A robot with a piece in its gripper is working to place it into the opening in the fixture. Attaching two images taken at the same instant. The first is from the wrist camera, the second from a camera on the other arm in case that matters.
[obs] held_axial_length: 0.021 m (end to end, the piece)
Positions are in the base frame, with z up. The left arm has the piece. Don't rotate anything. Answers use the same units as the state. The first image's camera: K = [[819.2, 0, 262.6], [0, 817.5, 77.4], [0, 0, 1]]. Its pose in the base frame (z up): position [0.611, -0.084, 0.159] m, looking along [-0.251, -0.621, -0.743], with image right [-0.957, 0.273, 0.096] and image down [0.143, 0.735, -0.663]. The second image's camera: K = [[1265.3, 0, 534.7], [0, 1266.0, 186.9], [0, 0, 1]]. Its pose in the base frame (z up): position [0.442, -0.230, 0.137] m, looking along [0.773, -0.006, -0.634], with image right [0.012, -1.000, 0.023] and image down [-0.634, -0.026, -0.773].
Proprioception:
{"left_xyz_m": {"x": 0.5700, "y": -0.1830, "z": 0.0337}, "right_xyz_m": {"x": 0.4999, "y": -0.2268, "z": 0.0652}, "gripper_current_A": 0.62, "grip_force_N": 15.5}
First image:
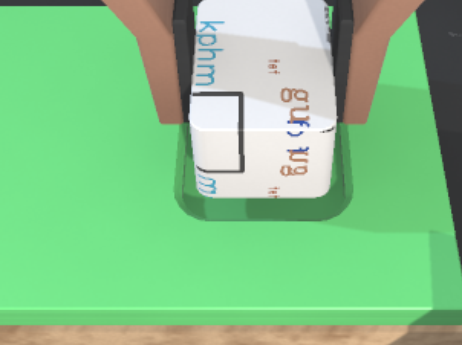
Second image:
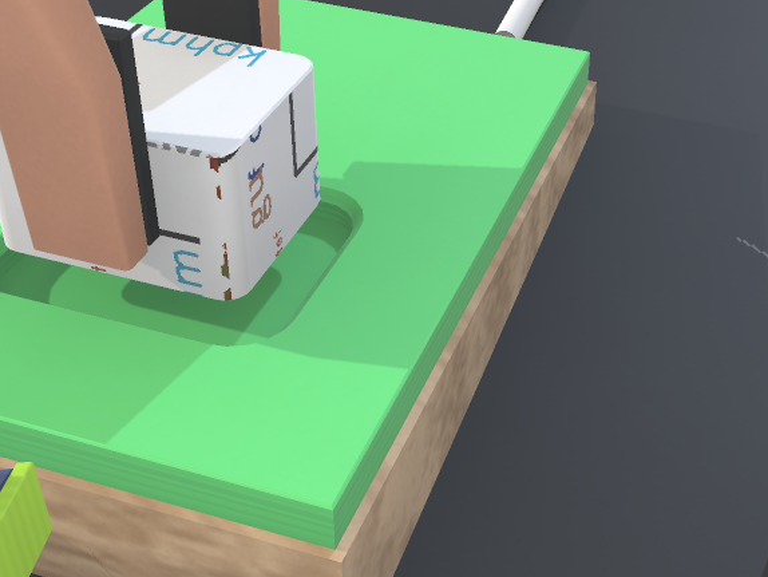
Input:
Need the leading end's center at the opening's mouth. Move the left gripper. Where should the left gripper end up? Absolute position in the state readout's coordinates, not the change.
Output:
{"x": 0.5694, "y": -0.1840, "z": 0.0312}
